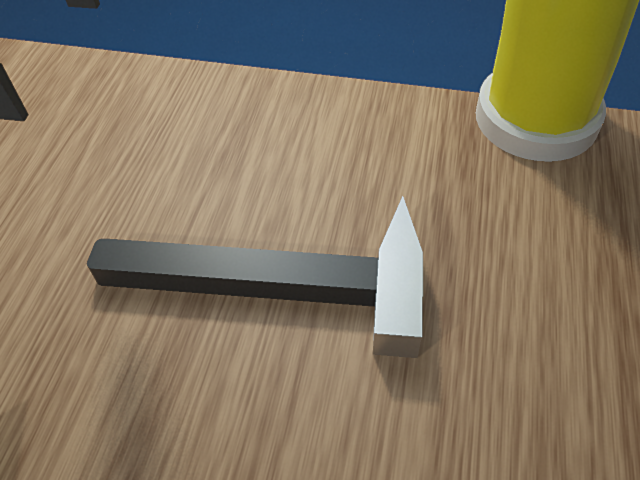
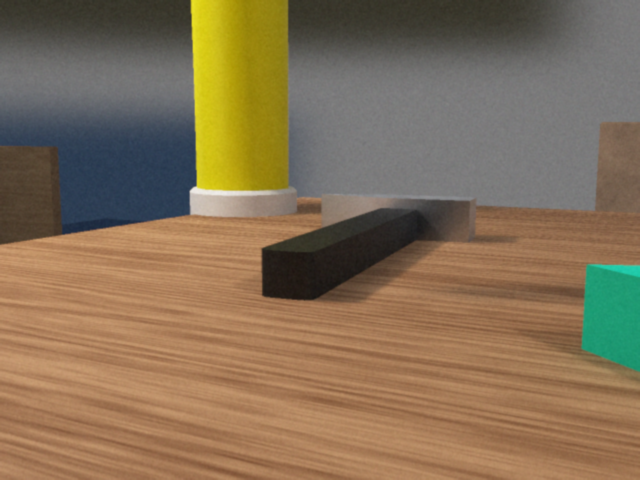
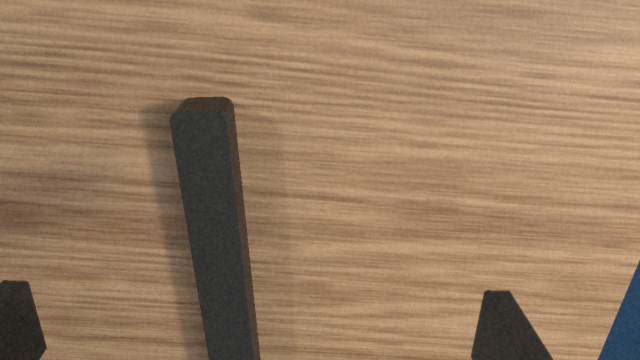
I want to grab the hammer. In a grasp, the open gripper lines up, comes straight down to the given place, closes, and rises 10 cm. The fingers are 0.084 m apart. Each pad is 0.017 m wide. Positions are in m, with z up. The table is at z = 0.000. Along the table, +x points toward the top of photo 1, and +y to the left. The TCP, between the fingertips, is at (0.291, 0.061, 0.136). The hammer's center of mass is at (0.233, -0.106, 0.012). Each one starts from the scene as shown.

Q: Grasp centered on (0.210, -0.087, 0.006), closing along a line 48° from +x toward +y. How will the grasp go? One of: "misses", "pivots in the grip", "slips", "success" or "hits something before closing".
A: hits something before closing

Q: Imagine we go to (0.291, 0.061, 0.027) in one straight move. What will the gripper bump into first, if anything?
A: Nothing

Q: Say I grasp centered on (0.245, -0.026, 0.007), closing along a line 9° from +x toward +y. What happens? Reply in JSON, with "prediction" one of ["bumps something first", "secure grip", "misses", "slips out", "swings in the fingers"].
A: {"prediction": "swings in the fingers"}

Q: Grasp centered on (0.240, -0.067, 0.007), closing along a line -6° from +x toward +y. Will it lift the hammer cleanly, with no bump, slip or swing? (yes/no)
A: yes
